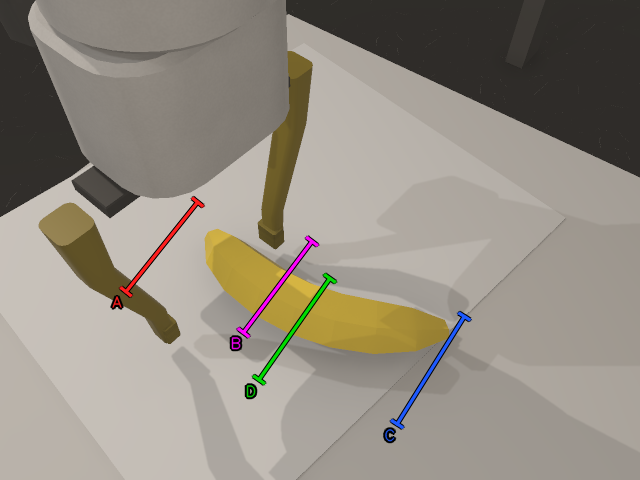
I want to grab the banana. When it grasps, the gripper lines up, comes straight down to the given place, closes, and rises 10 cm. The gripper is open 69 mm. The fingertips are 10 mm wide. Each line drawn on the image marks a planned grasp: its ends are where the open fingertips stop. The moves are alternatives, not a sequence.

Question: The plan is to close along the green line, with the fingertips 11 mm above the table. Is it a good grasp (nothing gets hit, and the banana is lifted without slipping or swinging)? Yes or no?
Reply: Yes

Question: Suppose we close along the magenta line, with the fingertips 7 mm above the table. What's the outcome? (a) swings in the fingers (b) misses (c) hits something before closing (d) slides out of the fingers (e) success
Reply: e

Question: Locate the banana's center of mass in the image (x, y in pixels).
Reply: [307, 300]
